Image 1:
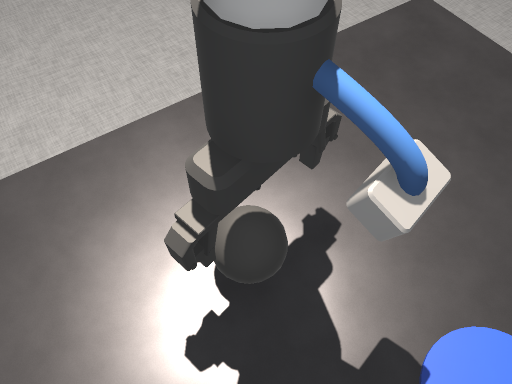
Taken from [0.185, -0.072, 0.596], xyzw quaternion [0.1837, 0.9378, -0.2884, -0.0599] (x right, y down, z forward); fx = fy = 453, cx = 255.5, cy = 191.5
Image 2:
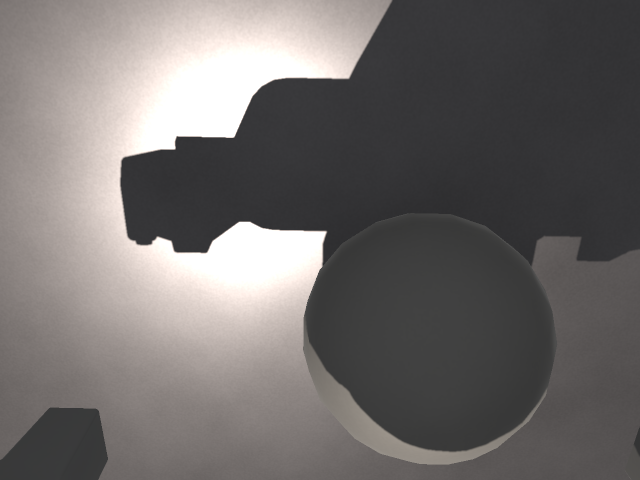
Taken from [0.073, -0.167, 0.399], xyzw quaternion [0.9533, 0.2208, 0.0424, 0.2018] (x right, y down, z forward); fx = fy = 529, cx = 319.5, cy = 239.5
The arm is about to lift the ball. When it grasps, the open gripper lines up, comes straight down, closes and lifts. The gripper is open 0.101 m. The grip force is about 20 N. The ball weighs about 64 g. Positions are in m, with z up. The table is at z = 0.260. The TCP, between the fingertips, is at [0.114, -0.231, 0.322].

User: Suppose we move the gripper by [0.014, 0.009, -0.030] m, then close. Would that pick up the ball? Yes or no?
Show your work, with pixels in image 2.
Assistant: Open fingertips: [217, 336] and [636, 345]
Their height above the table: 0.031 m
Way in: clear.
The fingers overlap it by 0.027 m from their tips.
Width at the pads: 0.057 m
Once gripped, the pads press on it about 10° from head-on.
Weight: about 64 g
Center of mass: [423, 333], 0.002 m horizontally from the middle of where it's gripped
The pads can hold that.
Answer: Yes

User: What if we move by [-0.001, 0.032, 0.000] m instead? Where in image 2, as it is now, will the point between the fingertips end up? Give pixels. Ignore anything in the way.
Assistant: [451, 309]

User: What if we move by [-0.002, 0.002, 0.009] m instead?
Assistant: [368, 469]

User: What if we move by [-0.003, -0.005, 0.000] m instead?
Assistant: [341, 451]

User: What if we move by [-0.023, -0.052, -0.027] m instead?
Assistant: [191, 468]

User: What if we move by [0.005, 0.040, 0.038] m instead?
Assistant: [629, 472]
